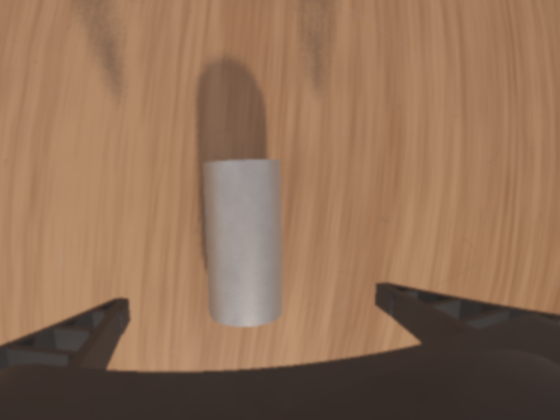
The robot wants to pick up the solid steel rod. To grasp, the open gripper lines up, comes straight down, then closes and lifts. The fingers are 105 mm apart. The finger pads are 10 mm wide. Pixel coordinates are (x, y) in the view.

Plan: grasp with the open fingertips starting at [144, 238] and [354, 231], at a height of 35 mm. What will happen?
It slips out of the fingers as they lift.
